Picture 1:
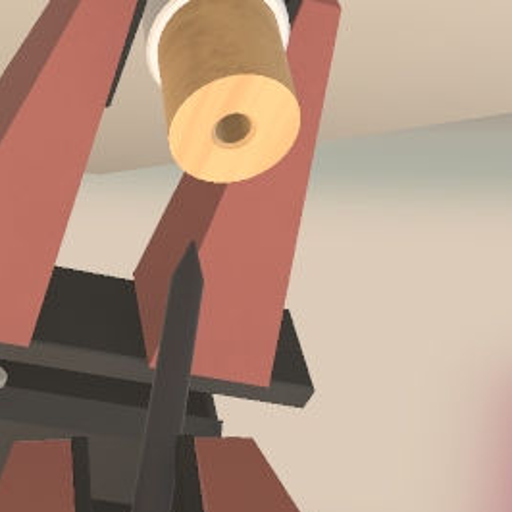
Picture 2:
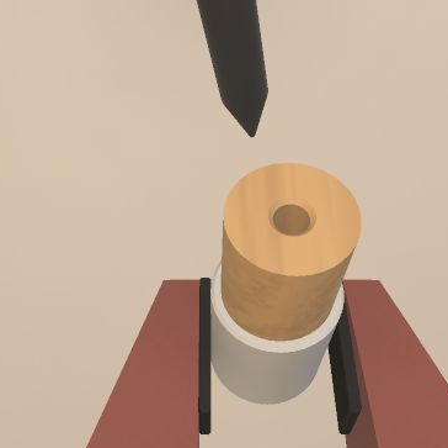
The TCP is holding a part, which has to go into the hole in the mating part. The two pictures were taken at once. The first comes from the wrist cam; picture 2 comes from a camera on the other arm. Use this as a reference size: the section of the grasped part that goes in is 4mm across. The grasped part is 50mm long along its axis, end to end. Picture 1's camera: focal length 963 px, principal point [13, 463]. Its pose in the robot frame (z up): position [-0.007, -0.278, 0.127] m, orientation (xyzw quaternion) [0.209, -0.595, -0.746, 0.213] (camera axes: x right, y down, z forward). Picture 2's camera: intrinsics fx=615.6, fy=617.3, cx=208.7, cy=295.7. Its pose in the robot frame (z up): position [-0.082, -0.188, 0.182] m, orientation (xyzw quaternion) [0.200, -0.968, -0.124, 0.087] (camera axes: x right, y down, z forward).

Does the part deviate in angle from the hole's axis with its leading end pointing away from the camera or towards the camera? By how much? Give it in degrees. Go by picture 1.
2° towards

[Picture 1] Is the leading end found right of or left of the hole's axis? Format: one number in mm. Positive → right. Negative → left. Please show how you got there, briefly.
Leading end at [193, 242], hole at [233, 131]
Gap along the axis ≈ 18.0 mm
Pushed straight in, it lands at [179, 144]
Its miss has a component of 56.3 px left
Scale that way ≈ 7.9 px/mm
Offset = 56.3 / 7.9 = 7.1 mm
=> -7.1

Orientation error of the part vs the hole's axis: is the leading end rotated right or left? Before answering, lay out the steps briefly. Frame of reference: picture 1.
Leading end at [193, 242]
30 mm back along its center line: [159, 456]
If it were straight, that would be at [222, 448]
The difference has a component of 64.1 px left
At about 9.57 px/mm, that's 64.1 / 9.57 = 6.7 mm
Its back end leans asin(6.7 / 30) = 13° that way, so its leading end points right
=> right

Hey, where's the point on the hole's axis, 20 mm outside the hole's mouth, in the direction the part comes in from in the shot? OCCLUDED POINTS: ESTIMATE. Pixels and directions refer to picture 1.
[254, 241]

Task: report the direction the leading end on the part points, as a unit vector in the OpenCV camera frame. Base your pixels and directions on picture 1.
[0.21, -0.87, 0.45]

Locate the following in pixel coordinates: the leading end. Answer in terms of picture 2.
[252, 134]

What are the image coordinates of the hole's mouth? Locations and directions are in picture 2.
[292, 216]

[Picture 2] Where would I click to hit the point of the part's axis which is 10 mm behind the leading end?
[238, 60]

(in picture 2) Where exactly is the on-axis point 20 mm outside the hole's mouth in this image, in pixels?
[317, 90]

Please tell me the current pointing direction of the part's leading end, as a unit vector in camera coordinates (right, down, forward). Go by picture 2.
[0.18, 0.34, 0.92]

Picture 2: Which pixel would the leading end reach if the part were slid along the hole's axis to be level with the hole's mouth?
[242, 241]
